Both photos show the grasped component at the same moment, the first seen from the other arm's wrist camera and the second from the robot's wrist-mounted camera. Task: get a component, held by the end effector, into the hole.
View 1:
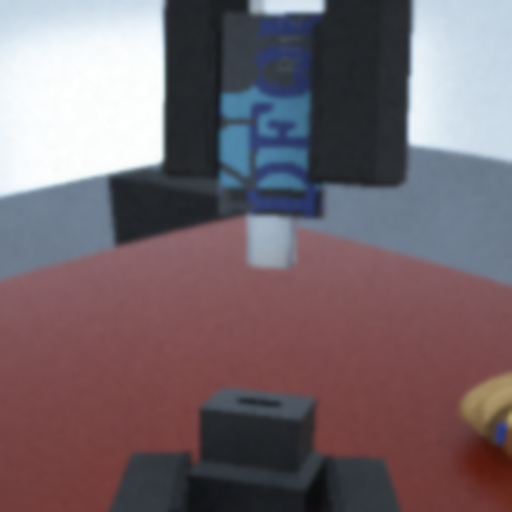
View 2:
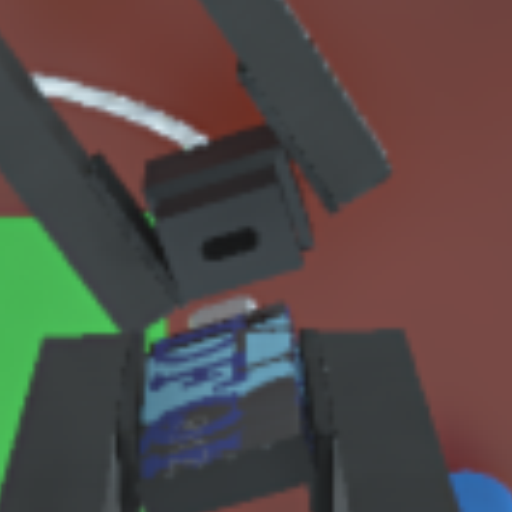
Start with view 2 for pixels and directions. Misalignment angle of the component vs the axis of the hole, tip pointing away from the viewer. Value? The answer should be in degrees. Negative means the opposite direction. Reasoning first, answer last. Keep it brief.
If it were straight, the component would be seen about 22° from end-on
It's seen about 22° from end-on
Its back end leans 22 - 22 = 0°
Answer: 0
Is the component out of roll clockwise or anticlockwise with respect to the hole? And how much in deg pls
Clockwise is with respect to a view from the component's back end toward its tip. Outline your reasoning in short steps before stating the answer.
Across its tip, its midline runs from [192, 323] to [254, 304]
Matched to the hole, that would run from [192, 323] to [254, 304]
So it's rolled about 0°
Answer: 0 degrees
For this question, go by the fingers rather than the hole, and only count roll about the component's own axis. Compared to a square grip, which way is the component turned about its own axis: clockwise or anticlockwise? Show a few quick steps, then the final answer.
Across its tip, its midline runs from [192, 323] to [254, 304]
Square in the fingers, that would run from [190, 314] to [255, 313]
So it's rolled about 18° anticlockwise
Answer: anticlockwise
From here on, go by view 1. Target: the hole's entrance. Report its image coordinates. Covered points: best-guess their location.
[259, 402]
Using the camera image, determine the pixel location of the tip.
[270, 266]
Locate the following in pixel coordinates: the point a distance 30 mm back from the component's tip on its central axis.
[276, 46]
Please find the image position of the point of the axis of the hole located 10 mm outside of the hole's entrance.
[261, 334]
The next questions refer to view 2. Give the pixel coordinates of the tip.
[222, 313]
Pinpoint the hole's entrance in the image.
[230, 244]
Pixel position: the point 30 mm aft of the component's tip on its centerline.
[225, 455]
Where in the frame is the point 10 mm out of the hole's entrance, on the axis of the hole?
[230, 275]
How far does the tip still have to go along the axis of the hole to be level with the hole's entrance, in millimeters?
19.6 mm
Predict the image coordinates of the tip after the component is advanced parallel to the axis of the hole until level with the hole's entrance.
[222, 249]
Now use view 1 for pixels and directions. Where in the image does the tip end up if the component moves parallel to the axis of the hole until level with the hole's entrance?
[266, 402]
